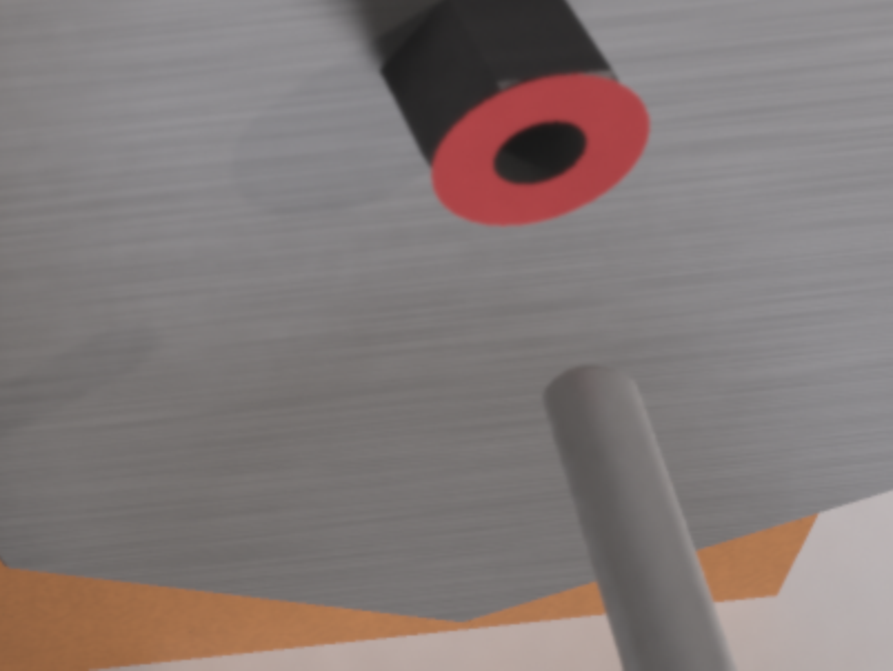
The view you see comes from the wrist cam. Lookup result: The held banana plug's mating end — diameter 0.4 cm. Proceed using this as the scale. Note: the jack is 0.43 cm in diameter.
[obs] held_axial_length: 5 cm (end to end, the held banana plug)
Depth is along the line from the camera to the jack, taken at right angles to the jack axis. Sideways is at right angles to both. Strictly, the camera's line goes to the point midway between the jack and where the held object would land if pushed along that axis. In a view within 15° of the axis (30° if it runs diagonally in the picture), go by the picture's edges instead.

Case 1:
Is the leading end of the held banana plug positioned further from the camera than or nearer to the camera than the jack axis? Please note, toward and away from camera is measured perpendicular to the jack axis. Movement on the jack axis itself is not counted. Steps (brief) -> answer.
Leading end at [585, 384], jack at [539, 152]
Gap along the axis ≈ 7.6 mm
Pushed straight in, it lands at [513, 249]
Its miss has a component of 79.2 px further from the camera
Scale that way ≈ 13.11 px/mm
Offset = 79.2 / 13.11 = 6.0 mm
=> further
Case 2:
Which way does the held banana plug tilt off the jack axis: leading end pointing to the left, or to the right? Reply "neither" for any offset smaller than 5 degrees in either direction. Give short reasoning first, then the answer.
Leading end at [585, 384]
10 mm back along its center line: [656, 600]
If it were straight, that would be at [699, 597]
The difference has a component of 39.3 px to the left
At about 25.96 px/mm, that's 39.3 / 25.96 = 1.5 mm
Its back end leans asin(1.5 / 10) = 9° that way, so its leading end points to the right
=> right
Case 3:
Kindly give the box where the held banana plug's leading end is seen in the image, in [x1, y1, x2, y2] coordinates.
[552, 365, 619, 402]
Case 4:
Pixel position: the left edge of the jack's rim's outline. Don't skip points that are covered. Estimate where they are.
[494, 172]
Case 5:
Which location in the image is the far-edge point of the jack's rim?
[553, 178]
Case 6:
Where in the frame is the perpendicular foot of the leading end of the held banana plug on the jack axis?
[617, 286]
